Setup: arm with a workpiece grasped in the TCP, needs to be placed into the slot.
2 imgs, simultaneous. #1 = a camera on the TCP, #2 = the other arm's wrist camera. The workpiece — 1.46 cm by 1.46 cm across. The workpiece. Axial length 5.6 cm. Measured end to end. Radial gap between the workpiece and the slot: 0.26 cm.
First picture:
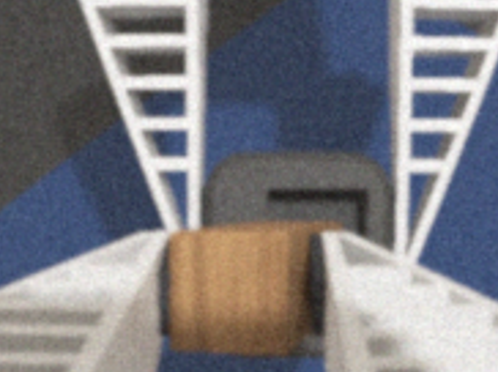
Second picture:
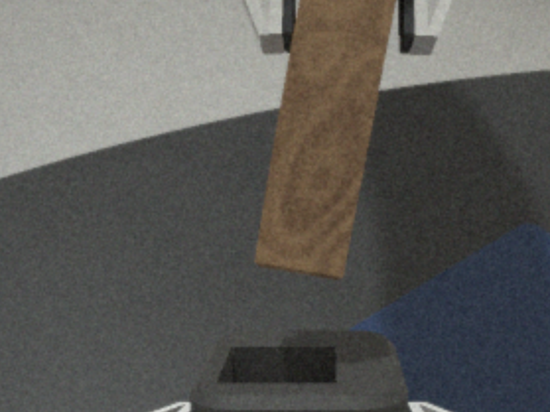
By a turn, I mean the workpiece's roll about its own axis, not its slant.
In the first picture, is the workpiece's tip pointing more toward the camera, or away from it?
Away

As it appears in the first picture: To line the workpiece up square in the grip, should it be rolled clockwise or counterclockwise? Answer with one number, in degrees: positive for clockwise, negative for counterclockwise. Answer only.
0
